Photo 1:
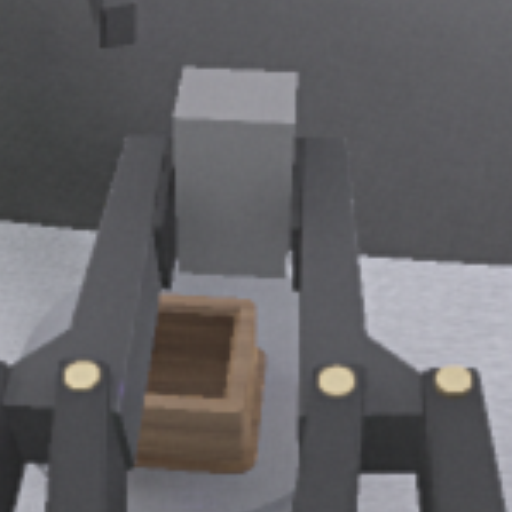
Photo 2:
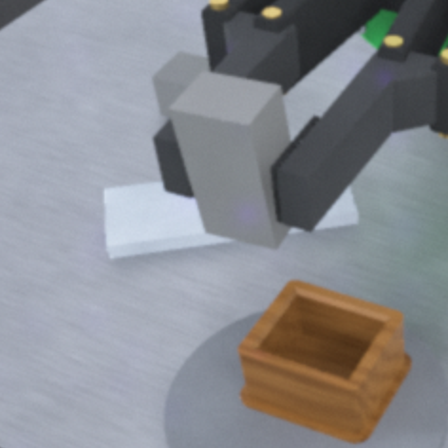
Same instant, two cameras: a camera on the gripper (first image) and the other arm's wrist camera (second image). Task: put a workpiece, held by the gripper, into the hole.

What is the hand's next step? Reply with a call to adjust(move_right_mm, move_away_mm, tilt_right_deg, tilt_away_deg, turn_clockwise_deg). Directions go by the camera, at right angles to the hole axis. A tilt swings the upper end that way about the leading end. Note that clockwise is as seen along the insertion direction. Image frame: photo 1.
adjust(-14.9, 3.6, -2, -2, 2)

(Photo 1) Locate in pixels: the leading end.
[234, 248]

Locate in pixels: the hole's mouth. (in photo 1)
[165, 348]

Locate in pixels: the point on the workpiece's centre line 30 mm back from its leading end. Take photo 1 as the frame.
[236, 109]

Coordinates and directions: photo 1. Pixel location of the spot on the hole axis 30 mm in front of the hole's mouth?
[151, 240]

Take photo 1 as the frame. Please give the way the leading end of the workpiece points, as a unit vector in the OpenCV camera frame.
[-0.06, 0.84, 0.54]

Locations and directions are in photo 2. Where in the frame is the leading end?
[254, 221]

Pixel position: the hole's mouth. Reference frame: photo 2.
[321, 332]

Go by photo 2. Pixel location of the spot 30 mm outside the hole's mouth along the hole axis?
[310, 240]

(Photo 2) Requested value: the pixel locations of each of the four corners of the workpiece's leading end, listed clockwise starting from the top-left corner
[234, 195], [303, 210], [276, 250], [205, 233]

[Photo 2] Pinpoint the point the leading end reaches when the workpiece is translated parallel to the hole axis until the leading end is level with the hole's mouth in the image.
[271, 313]

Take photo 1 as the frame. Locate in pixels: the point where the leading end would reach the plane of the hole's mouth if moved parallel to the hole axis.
[240, 355]

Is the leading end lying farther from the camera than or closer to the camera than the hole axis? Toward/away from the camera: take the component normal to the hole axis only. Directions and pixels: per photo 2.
Farther

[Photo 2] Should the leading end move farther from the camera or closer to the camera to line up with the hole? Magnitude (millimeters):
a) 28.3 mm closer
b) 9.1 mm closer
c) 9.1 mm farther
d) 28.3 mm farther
b
